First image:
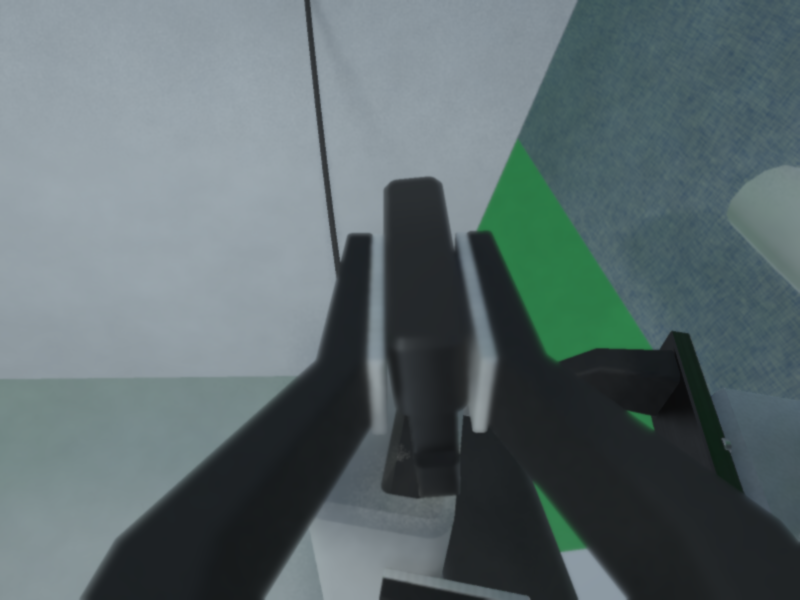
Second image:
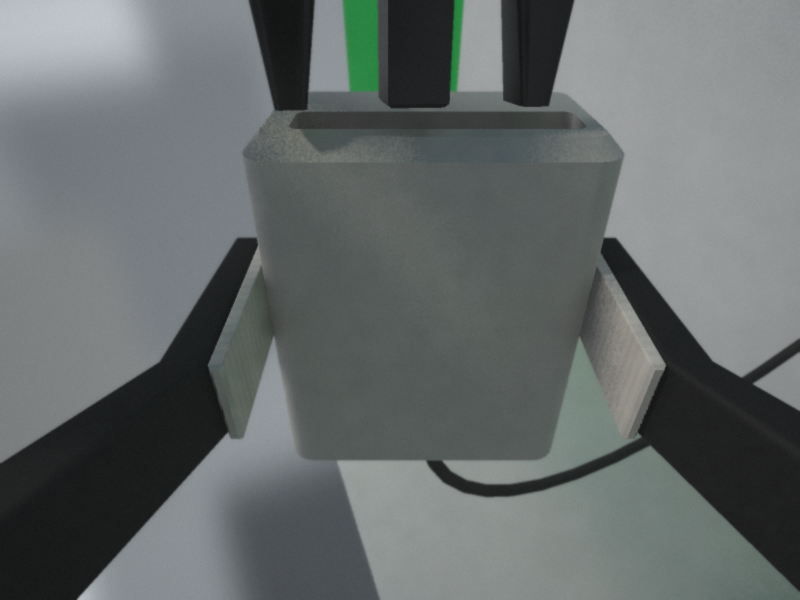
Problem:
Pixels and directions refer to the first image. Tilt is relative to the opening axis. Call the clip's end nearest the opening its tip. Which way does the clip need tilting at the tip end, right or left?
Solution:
Left
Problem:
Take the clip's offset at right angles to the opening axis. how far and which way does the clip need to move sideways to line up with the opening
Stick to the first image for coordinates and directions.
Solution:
3.5 mm left
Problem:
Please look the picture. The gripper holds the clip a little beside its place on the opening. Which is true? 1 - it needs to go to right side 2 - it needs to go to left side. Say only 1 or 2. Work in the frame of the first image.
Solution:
2
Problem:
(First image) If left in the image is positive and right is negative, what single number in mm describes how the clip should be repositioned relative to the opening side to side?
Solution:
+3.5 mm
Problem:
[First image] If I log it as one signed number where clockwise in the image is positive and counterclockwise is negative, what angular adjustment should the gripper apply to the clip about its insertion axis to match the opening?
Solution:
11°
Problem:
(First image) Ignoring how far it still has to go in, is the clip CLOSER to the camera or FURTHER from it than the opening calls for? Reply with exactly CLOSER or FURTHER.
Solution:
CLOSER
